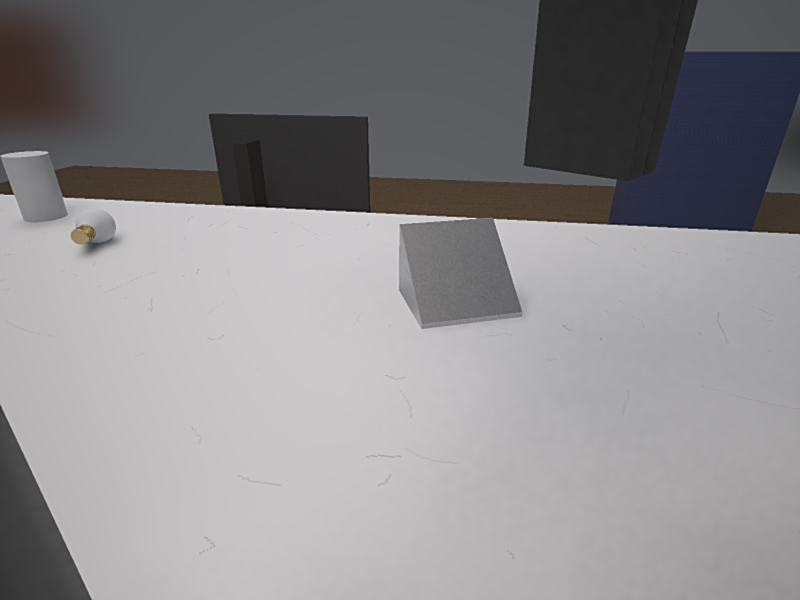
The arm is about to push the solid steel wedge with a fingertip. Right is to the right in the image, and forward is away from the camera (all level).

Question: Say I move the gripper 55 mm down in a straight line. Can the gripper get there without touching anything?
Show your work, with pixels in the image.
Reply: Path of the gripper's tip: [587, 168] to [551, 371]
Height above the table: 103 mm to 48 mm
Nothing is in the way.
Answer: Yes
